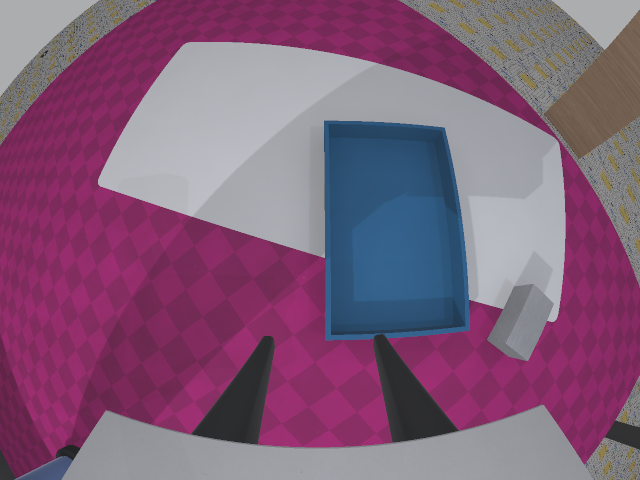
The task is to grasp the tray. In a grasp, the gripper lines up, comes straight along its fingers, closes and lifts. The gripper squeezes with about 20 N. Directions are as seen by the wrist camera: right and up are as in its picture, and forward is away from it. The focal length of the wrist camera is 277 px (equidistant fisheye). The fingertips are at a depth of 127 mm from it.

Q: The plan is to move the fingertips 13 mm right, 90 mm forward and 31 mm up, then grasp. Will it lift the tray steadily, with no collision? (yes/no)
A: yes

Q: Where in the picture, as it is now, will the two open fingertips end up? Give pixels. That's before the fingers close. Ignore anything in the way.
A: (308, 263) and (368, 262)
